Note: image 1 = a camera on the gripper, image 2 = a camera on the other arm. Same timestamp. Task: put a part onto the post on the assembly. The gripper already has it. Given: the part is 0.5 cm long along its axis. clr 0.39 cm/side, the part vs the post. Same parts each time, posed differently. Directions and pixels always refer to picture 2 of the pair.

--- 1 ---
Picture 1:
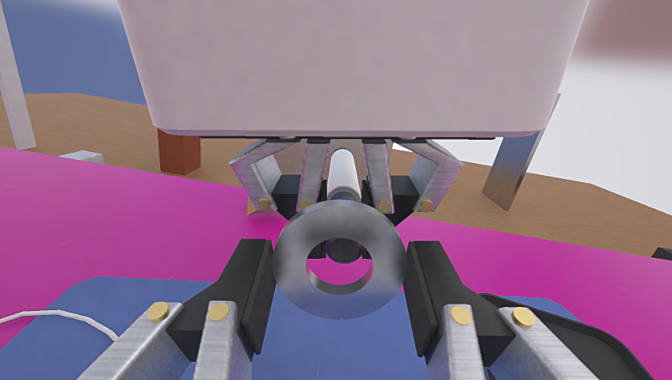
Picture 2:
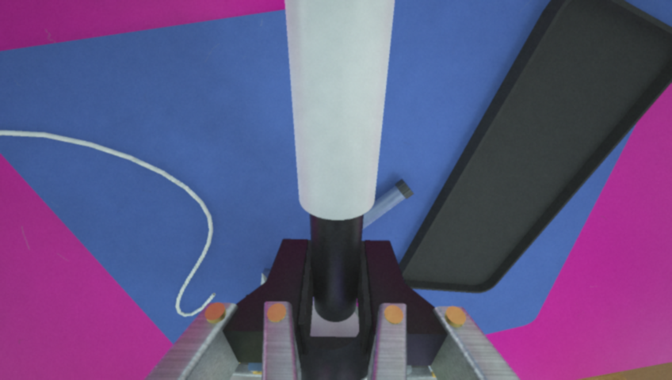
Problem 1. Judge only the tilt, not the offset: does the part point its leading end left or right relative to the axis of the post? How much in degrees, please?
0.0°
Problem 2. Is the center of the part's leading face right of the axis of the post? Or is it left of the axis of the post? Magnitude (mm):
left, 1.9 mm
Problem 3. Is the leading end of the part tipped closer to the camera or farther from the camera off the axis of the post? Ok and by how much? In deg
0.0°
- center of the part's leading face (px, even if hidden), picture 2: (330, 318)
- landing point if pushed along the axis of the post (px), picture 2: (330, 307)

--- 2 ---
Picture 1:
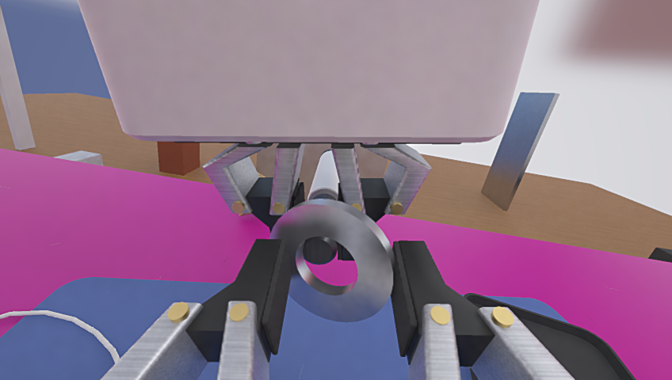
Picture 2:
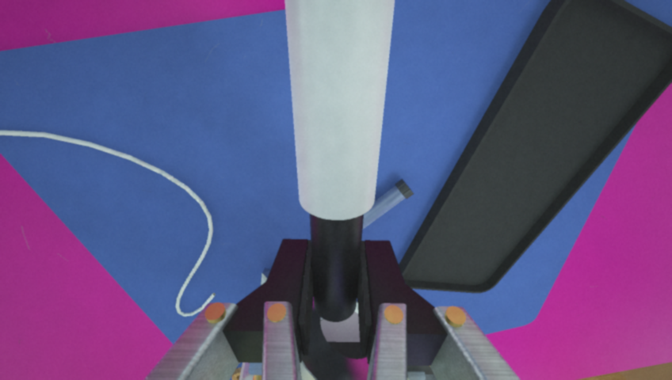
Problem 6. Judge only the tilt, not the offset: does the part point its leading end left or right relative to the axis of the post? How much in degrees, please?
right, 20.2°
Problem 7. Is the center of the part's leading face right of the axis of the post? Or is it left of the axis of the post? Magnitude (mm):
right, 5.6 mm
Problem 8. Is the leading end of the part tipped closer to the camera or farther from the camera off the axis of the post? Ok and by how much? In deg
farther, 1.4°
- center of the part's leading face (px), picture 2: (350, 325)
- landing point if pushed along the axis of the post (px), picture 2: (350, 312)

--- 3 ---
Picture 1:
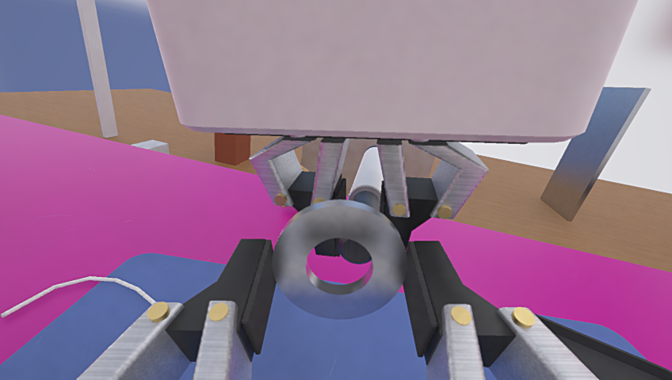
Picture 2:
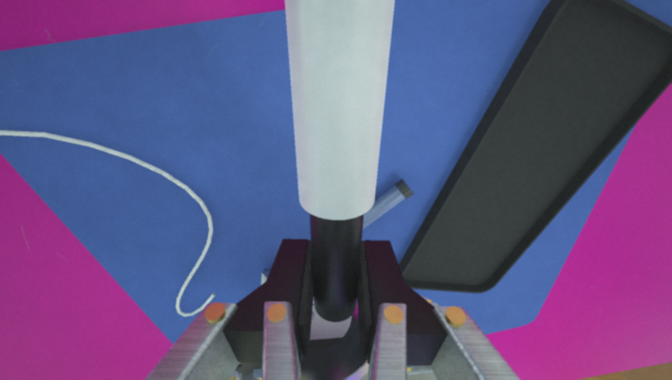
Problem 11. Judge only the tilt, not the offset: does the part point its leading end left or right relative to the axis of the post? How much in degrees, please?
left, 9.5°
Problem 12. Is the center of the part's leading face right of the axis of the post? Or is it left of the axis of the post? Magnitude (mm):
left, 5.4 mm
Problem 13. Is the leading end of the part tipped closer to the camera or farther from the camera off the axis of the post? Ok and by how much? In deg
farther, 1.3°
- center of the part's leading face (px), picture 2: (320, 317)
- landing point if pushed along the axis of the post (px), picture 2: (320, 306)

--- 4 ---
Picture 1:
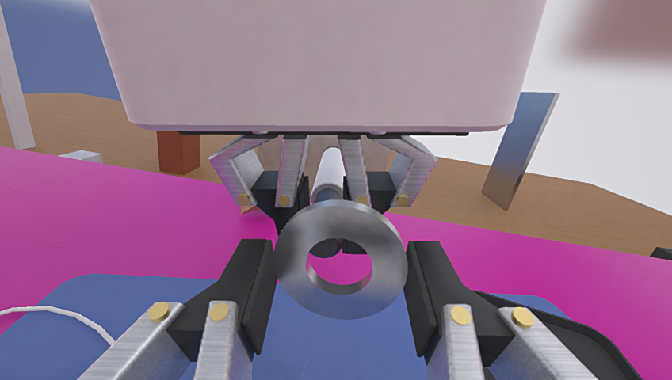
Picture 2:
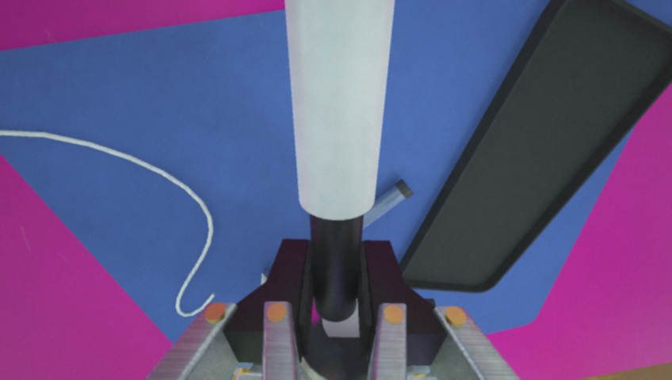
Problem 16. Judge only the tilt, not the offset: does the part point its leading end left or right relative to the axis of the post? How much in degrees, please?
right, 6.2°
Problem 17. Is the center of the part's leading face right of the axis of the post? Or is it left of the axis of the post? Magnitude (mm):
right, 6.6 mm
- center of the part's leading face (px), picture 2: (352, 319)
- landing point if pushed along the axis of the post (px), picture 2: (353, 305)
